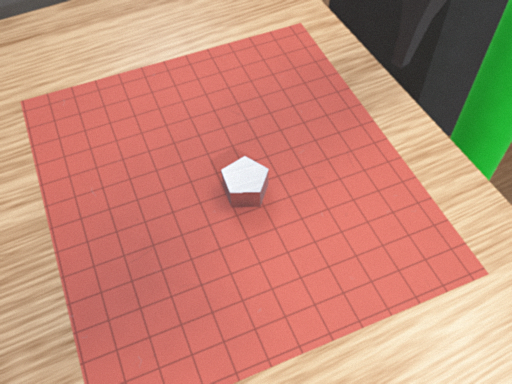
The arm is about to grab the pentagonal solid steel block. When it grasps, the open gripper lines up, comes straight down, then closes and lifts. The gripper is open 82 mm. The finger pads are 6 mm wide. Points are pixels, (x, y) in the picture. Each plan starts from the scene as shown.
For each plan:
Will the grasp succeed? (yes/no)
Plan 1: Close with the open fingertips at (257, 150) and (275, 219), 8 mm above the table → no
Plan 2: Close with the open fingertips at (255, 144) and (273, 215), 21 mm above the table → no
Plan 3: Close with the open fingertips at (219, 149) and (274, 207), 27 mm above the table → no
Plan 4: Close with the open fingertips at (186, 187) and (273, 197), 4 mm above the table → yes
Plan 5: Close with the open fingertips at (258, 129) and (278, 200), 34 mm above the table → no
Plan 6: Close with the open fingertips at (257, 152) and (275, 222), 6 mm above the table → no
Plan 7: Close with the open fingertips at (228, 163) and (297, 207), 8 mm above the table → yes
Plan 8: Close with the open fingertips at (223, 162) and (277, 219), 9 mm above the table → yes
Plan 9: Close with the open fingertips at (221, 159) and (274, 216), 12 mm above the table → yes
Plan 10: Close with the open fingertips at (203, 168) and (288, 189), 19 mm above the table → yes
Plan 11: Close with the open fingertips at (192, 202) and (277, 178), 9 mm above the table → yes
